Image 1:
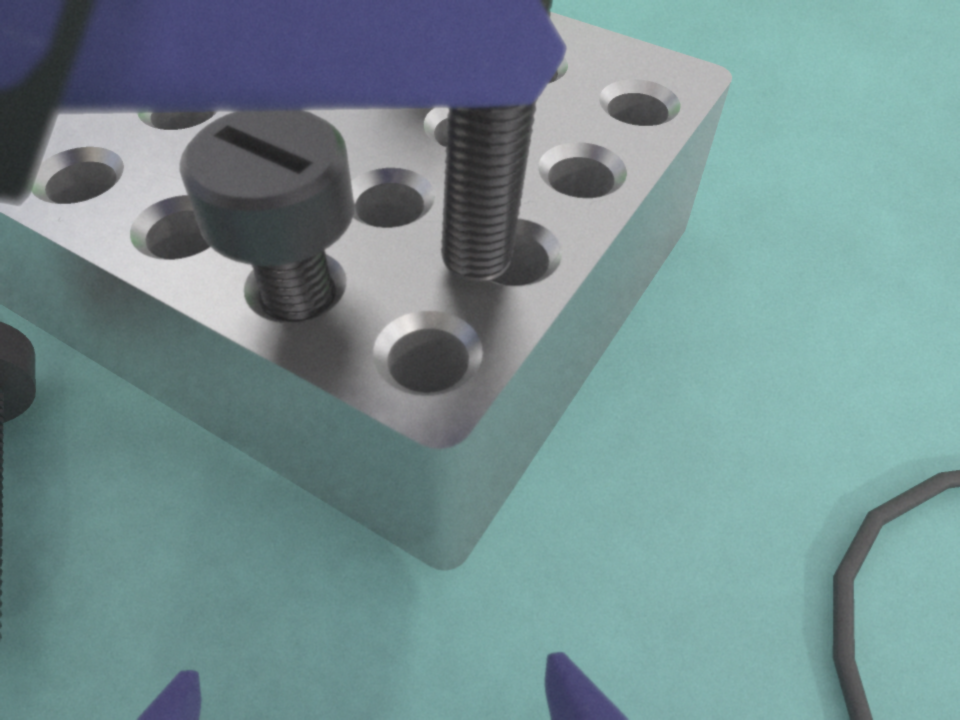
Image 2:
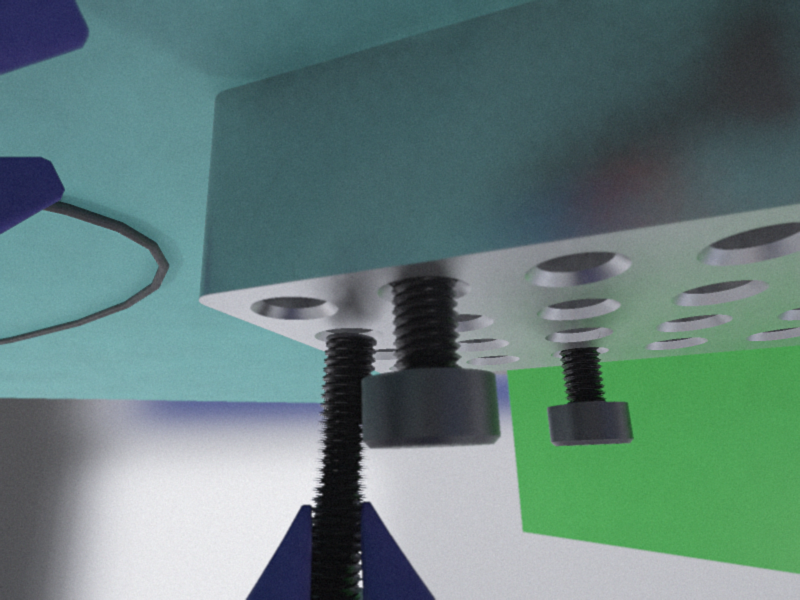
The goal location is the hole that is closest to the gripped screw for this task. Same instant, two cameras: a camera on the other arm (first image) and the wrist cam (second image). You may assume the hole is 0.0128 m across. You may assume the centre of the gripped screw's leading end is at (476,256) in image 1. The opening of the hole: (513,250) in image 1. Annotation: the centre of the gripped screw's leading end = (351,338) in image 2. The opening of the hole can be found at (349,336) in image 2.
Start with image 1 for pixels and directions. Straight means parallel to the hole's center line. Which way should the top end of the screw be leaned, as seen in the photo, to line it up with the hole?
Left

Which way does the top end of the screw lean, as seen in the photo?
Right

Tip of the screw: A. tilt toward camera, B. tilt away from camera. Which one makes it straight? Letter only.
A

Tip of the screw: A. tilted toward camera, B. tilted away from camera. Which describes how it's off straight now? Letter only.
B

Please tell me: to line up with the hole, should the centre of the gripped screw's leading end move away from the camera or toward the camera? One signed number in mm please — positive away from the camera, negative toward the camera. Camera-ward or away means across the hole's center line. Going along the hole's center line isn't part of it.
4.1

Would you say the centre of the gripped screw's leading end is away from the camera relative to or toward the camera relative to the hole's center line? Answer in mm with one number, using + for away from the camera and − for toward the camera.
-4.1
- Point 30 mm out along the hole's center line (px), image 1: (524,96)
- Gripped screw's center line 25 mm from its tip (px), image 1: (488,137)
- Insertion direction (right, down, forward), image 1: [-0.01, 0.62, 0.79]
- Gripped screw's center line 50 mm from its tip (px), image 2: (332,584)
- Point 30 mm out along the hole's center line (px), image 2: (350,466)
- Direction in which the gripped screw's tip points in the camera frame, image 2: [0.05, -0.95, 0.29]
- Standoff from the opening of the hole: 2.2 mm
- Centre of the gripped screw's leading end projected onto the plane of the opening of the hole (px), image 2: (351,328)
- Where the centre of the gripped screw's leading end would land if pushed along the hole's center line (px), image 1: (476,266)

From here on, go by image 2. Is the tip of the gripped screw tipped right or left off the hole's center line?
Right

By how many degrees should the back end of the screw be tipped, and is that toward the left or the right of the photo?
5°, toward the right.
